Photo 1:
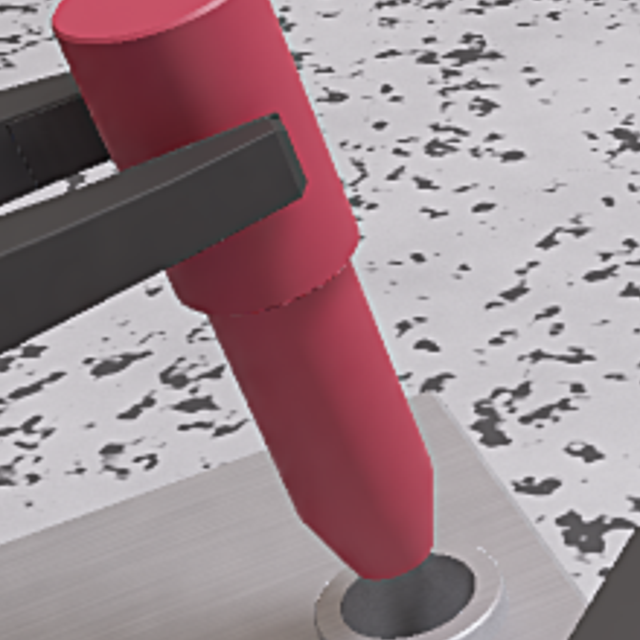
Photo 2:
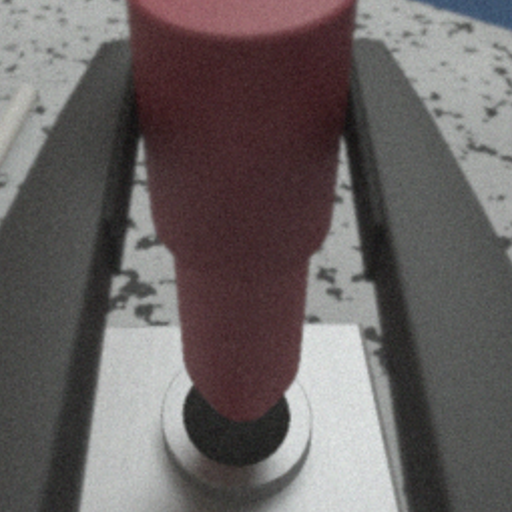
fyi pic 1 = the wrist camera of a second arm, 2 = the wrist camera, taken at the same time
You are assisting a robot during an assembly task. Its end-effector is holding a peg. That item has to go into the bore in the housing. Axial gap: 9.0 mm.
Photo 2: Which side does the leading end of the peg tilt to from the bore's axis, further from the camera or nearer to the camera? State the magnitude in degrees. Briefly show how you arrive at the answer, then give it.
If it were straight, the peg would be seen about 33° from end-on
It's seen about 28° from end-on
Its tail end leans 33 - 28 = 5° nearer to the camera, so its leading end points further from the camera
=> Further, 5 degrees

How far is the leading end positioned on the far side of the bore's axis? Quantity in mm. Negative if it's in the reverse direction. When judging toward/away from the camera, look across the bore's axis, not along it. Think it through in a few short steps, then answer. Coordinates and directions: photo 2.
Photo 2: leading end at (241, 387), bore at (236, 412)
Photo 1: leading end at (392, 551), bore at (408, 595)
Let g be the gap along the axis, d the offset away from photo 2's camera, and s the offset to the right in photo 2
s ≈ 1.0 mm
In photo 2 it looks 4.2 mm out along the axis: 0.52 g + 0.85 d - 0.01 s = 4.2
In photo 1 it looks 6.7 mm out along the axis: 0.81 g + 0.06 d - 0.58 s = 6.7
Solving: g = 9.0 mm, d = -0.6 mm
=> -0.6
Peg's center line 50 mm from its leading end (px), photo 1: (266, 258)
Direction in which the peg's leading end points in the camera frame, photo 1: [0.20, 0.74, 0.64]
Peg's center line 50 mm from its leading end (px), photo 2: (240, 203)
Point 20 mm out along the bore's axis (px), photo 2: (235, 346)
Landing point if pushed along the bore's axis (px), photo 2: (241, 415)
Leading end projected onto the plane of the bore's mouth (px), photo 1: (406, 600)
